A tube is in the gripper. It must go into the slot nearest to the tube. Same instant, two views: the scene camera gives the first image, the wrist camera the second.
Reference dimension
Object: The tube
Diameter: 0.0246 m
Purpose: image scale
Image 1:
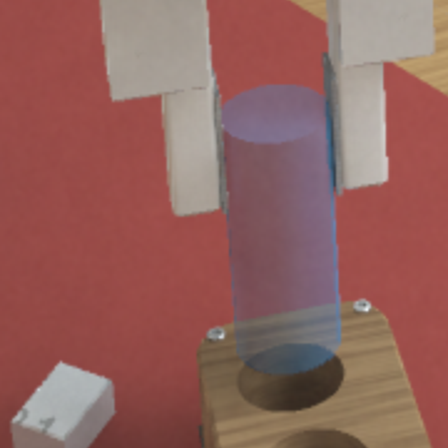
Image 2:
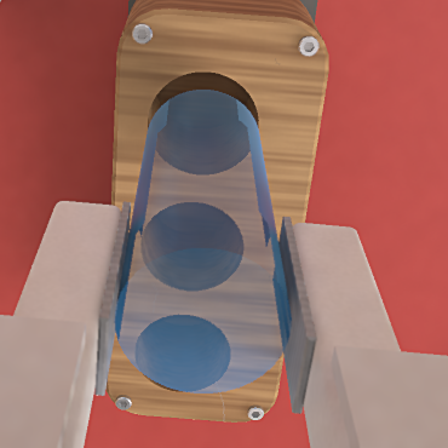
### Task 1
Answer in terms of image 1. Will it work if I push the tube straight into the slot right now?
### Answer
Yes. It's lined up and straight, so slide it straight in.
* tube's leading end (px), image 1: [289, 344]
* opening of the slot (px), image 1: [291, 376]
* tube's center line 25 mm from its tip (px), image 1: [283, 258]
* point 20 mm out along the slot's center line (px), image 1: [286, 309]
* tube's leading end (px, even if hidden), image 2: [203, 141]
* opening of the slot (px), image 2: [203, 124]
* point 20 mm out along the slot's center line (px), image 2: [202, 161]
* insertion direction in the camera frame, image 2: [0.04, -0.41, 0.91]
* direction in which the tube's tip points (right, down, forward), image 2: [0.04, -0.41, 0.91]
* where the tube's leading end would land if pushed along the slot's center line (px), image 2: [203, 125]
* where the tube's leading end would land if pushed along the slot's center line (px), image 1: [291, 376]

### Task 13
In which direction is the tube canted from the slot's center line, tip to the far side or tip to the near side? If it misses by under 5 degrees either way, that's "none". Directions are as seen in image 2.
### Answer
none
